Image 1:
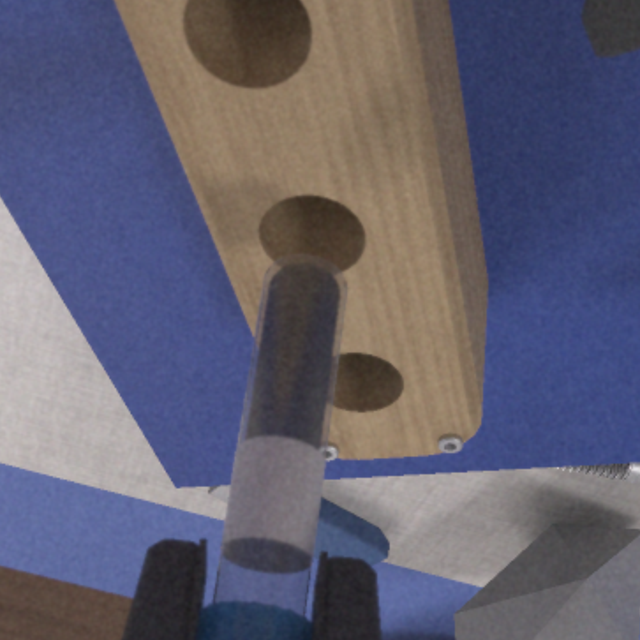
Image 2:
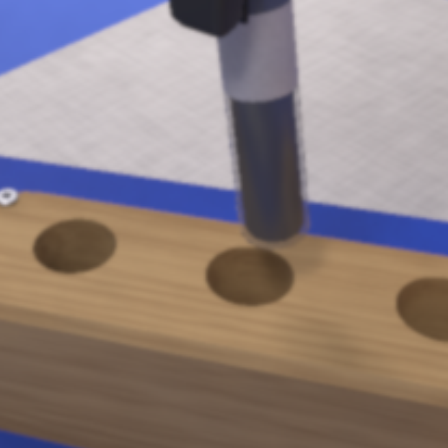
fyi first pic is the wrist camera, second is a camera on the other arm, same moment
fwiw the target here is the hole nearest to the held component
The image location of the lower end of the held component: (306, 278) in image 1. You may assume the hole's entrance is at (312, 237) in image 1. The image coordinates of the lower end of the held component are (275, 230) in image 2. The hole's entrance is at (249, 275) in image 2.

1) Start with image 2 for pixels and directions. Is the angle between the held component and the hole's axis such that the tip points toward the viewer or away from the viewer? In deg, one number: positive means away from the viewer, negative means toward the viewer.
-4

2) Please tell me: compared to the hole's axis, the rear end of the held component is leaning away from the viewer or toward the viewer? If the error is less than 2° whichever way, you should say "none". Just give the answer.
Away

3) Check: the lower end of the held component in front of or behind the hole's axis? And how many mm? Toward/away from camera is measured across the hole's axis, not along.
In front, 2.1 mm

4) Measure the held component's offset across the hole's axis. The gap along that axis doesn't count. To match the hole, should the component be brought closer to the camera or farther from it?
Farther

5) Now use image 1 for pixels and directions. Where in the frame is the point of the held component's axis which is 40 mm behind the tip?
(263, 578)

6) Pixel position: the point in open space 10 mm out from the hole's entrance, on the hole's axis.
(304, 296)

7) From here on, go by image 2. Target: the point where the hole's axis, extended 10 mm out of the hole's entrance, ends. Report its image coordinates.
(250, 226)

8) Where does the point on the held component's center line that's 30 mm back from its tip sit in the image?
(257, 49)

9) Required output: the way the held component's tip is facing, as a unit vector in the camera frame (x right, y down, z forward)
[0.16, 0.86, 0.49]

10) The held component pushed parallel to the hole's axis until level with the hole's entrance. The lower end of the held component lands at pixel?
(272, 285)

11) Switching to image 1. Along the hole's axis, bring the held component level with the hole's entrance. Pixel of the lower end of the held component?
(315, 213)
